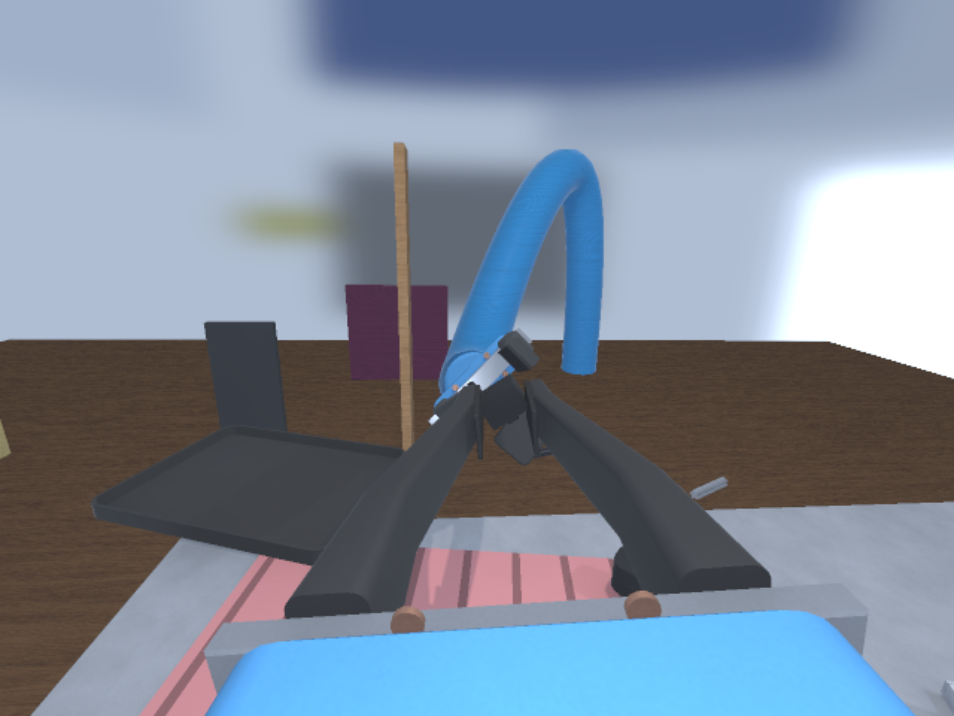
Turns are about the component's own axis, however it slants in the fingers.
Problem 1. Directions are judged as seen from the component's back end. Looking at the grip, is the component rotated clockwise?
No

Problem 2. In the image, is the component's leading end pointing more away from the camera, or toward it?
Away
